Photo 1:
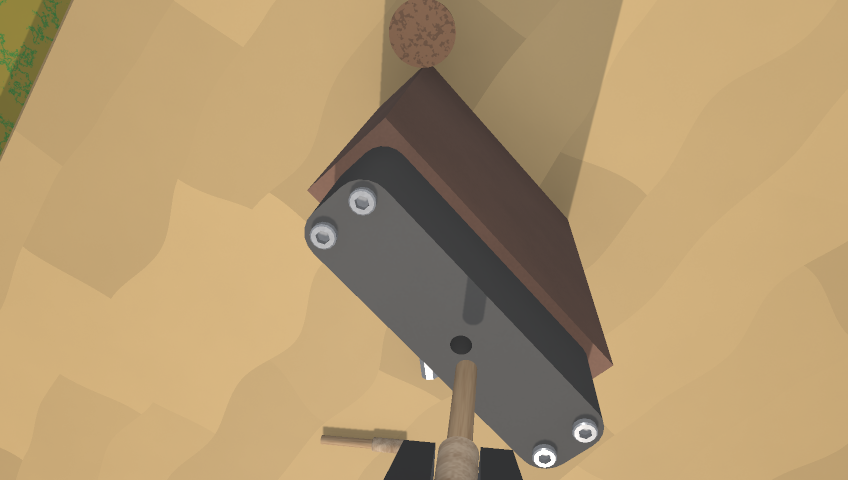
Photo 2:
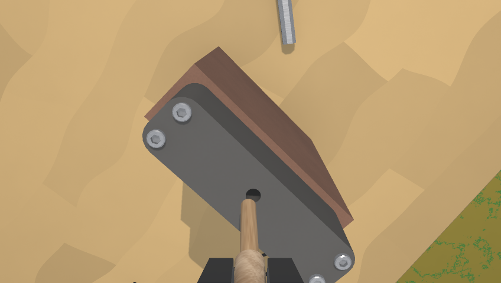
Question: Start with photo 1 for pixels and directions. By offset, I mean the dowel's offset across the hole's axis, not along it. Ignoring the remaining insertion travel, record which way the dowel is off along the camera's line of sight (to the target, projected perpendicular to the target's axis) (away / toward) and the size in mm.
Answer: Away, 0.7 mm

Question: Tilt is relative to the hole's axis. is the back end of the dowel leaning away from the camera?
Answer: no

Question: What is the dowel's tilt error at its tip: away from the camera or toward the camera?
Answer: The tip is off by 1.9° away from the camera.

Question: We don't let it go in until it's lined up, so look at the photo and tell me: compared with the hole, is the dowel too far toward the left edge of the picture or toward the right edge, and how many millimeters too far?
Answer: Toward the right edge, 1.7 mm
